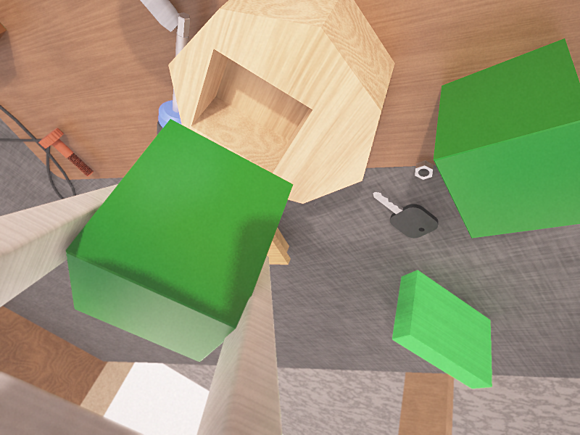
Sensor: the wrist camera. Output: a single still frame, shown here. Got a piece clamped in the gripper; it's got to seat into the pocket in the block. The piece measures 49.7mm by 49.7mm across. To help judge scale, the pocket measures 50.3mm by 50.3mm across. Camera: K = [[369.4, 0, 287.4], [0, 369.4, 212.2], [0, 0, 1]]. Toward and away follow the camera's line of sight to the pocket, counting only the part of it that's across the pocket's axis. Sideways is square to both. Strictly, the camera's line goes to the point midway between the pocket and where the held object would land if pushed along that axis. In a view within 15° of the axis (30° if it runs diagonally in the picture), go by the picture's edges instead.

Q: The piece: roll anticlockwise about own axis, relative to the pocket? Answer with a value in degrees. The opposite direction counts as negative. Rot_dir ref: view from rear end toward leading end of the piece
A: 0.0
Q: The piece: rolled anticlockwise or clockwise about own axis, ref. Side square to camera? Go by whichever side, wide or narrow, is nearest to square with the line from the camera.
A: Anticlockwise
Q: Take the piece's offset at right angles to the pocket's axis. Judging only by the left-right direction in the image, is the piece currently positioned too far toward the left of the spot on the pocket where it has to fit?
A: No
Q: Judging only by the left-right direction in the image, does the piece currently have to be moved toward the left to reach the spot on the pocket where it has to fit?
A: Yes
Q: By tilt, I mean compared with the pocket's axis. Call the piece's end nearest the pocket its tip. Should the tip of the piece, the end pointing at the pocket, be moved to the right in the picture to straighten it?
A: Yes
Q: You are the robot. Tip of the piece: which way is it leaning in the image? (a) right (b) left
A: b
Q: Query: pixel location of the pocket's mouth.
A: (246, 118)
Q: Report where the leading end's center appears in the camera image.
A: (216, 188)
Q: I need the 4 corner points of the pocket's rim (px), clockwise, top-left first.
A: (213, 48), (312, 109), (272, 173), (191, 126)
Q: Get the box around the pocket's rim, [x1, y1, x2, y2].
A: [191, 48, 312, 173]
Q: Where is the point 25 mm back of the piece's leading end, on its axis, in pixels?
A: (191, 235)
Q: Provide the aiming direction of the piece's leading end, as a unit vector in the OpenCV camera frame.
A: [0.27, -0.74, 0.62]
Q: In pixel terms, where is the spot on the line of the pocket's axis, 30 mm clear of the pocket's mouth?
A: (220, 157)
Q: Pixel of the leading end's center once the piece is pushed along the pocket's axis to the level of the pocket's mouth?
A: (258, 123)
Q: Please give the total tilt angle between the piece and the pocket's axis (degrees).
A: 2.8°
